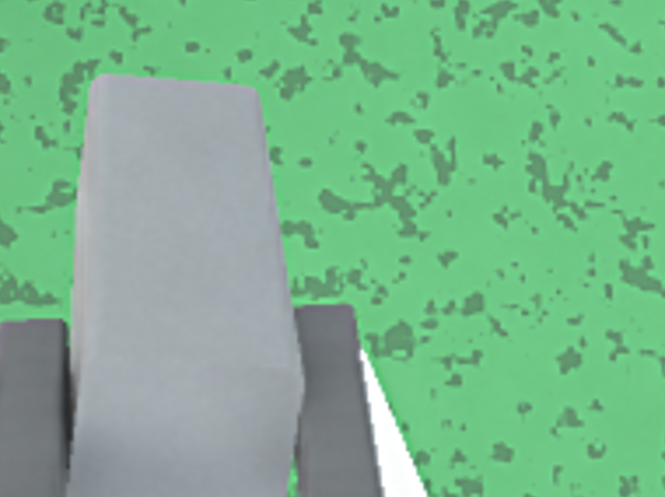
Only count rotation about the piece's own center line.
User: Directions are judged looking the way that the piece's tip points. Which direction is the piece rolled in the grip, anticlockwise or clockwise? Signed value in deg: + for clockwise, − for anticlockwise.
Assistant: 8
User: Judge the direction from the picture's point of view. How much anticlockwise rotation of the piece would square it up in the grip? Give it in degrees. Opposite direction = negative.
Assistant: 8
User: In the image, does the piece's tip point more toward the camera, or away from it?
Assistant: away
